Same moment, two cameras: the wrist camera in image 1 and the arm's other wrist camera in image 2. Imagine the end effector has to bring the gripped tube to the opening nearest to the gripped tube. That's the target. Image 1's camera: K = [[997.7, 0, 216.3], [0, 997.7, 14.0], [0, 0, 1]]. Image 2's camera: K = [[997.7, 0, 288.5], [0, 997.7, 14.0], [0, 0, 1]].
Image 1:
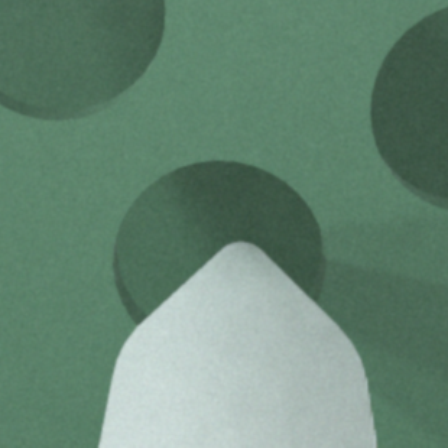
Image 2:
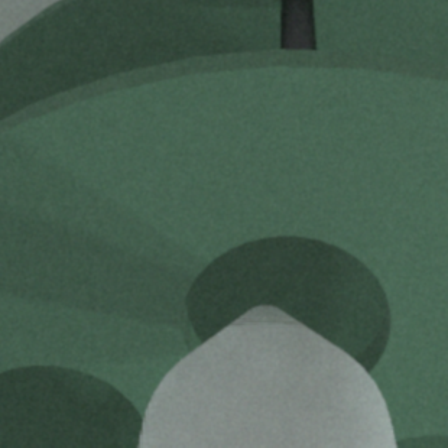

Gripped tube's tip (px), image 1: [241, 264]
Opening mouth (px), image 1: [219, 263]
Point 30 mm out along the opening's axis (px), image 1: [219, 391]
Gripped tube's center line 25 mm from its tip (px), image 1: [238, 407]
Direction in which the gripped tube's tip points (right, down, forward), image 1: [0.03, -0.33, 0.94]
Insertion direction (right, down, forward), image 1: [0.00, -0.16, 0.99]
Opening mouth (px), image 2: [286, 324]
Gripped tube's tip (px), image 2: [264, 329]
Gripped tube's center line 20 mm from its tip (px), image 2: [266, 424]
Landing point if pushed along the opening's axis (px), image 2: [265, 325]
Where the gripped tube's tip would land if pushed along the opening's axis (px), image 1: [241, 262]

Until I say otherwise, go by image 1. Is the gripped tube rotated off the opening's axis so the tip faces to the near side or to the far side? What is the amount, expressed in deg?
Near side, 10 degrees

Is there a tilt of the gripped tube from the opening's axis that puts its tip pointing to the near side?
Yes

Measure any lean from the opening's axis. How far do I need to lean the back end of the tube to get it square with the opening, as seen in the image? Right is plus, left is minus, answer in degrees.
2°

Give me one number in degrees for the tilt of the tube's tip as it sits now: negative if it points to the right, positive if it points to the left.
-2°
